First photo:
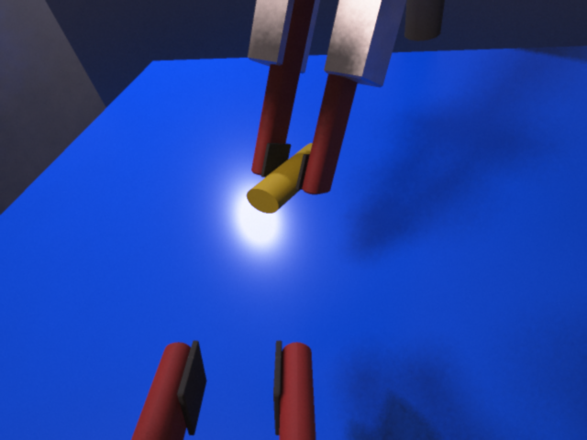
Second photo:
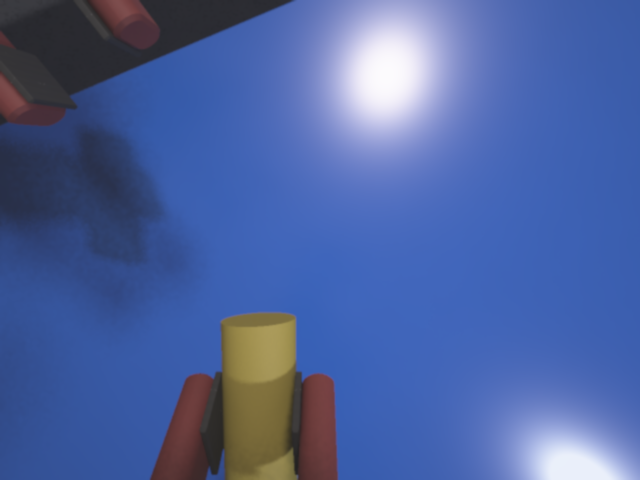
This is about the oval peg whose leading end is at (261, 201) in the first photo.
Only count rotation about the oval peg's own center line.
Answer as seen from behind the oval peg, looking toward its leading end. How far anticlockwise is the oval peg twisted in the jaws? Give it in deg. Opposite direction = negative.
-15
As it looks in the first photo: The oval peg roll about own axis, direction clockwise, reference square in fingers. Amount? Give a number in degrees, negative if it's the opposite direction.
-15
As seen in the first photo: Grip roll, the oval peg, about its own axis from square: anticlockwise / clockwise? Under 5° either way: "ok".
anticlockwise
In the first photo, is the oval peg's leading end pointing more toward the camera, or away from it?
toward
